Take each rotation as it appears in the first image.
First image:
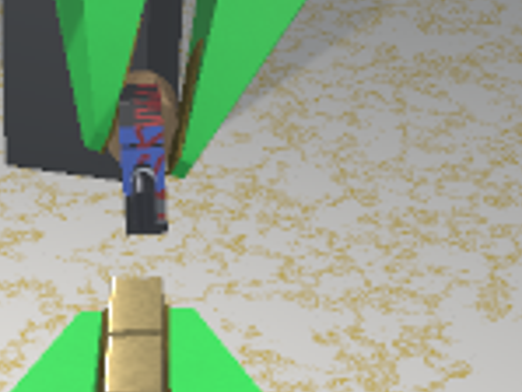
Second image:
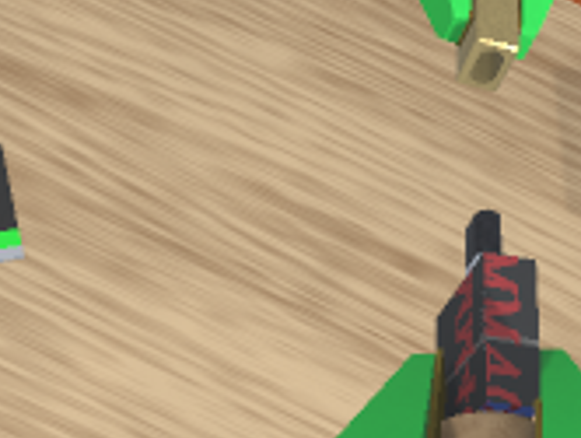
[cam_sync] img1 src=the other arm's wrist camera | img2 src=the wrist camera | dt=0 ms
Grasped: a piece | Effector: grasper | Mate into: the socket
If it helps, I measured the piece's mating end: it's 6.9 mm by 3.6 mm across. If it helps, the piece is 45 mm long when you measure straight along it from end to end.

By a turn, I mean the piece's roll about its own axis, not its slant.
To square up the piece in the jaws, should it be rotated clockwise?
yes
